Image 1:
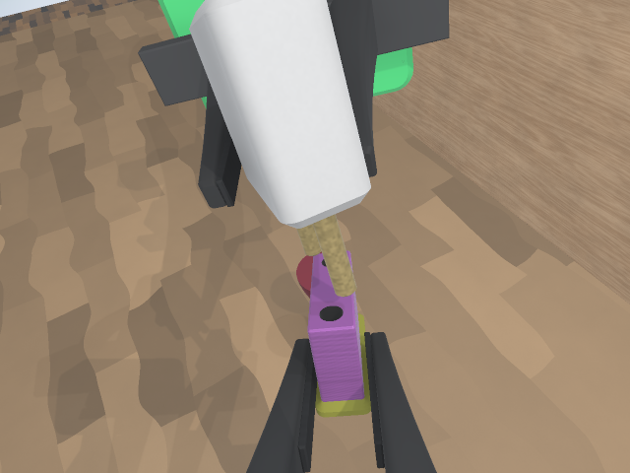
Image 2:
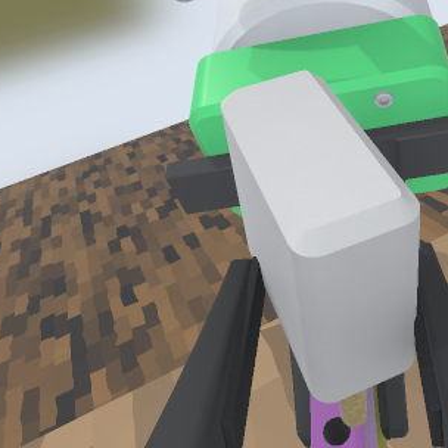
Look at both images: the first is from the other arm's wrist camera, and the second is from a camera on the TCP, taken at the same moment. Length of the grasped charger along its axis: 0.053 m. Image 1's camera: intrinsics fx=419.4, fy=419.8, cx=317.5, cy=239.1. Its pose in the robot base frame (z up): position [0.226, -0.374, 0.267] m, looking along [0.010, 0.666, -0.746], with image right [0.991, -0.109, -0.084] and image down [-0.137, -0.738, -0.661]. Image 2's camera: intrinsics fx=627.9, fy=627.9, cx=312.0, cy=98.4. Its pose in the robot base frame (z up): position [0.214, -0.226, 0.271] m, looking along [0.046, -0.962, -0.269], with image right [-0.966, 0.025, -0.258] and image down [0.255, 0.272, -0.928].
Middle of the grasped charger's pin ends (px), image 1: x=328, y=269
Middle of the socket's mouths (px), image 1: x=331, y=285
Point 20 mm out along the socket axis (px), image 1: x=318, y=200
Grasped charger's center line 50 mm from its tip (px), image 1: x=245, y=11
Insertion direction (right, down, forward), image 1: [0.14, 0.87, 0.48]
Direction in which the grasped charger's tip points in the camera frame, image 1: [0.28, 0.84, 0.46]
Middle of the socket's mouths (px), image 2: x=334, y=377
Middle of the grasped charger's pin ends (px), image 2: x=330, y=366
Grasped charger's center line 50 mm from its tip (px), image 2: x=309, y=153
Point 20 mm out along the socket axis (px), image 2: x=311, y=312
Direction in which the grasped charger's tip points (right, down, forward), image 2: [0.07, 0.81, 0.59]
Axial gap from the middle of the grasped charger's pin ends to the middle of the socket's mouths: 4 mm
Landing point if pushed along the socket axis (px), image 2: x=335, y=378
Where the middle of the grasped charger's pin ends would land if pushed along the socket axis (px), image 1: x=331, y=284

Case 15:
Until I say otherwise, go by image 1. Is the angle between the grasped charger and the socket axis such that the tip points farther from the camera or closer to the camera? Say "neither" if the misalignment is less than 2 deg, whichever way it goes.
neither

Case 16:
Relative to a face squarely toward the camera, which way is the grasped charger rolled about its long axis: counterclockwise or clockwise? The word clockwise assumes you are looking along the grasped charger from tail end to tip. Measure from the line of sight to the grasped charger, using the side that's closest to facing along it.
Counterclockwise

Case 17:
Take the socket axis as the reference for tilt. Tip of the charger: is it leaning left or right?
Right.

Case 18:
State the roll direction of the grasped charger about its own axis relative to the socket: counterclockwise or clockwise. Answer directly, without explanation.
Counterclockwise

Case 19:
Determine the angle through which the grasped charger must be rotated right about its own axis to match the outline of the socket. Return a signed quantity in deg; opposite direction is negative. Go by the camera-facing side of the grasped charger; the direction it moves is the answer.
-22

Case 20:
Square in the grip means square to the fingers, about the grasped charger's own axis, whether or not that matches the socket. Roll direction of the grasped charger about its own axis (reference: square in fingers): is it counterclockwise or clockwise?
Counterclockwise

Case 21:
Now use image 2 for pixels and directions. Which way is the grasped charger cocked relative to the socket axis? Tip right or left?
Left
